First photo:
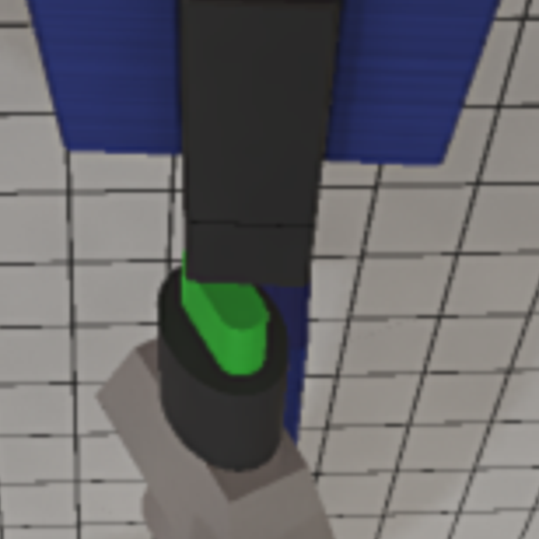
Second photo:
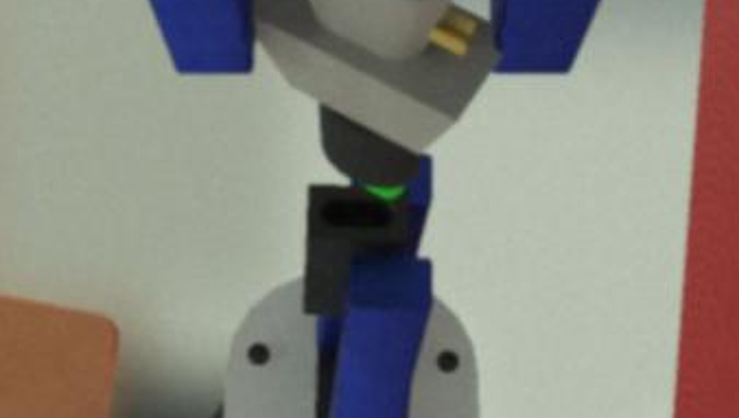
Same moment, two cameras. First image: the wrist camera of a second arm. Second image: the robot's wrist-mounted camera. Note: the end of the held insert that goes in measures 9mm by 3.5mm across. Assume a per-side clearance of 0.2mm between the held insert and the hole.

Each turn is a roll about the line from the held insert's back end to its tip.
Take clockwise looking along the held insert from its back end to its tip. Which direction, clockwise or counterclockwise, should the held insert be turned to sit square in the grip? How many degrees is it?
counterclockwise, 31 degrees
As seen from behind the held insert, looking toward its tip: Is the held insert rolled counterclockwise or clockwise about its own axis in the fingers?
clockwise
